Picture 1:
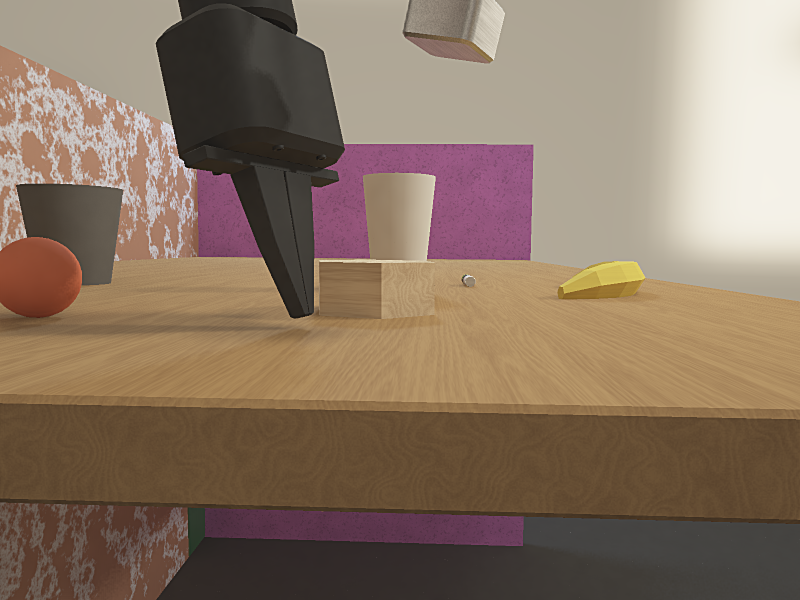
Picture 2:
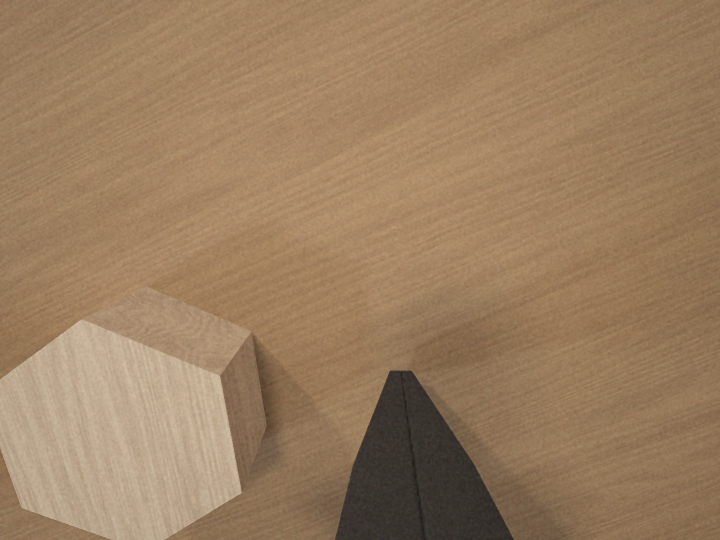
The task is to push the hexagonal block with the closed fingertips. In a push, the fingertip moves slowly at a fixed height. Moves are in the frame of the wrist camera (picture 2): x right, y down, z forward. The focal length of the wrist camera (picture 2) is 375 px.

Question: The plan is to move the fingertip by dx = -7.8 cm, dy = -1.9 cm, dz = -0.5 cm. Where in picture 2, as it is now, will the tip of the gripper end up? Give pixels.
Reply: (166, 326)

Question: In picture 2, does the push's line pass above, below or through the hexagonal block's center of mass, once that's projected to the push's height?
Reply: Above it

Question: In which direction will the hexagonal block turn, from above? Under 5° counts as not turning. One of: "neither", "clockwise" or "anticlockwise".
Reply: anticlockwise

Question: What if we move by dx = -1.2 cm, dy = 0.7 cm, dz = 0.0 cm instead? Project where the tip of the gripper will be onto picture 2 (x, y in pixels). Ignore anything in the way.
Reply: (365, 399)

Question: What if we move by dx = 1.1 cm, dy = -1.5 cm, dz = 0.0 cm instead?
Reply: (430, 334)
